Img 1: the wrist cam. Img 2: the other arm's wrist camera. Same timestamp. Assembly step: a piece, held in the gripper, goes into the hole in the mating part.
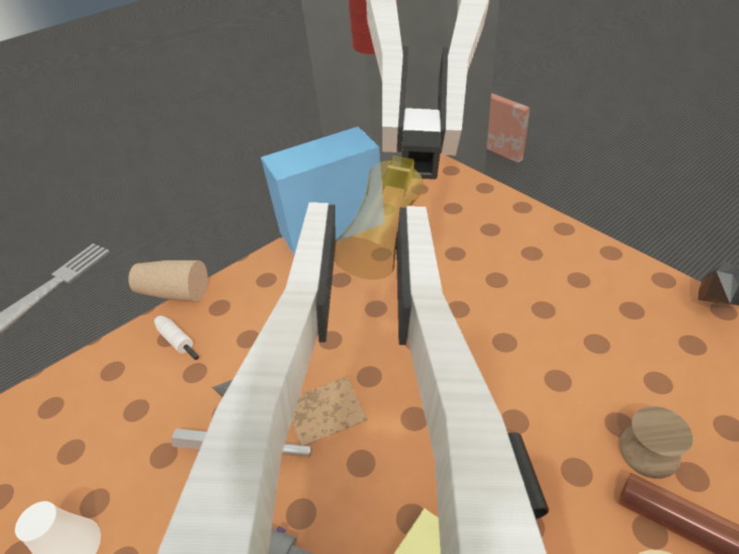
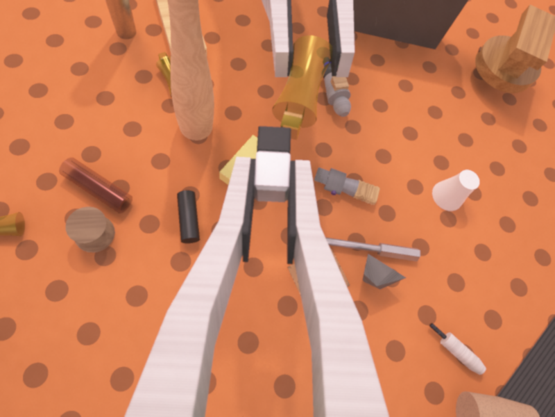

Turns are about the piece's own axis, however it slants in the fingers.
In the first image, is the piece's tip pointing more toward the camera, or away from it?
away
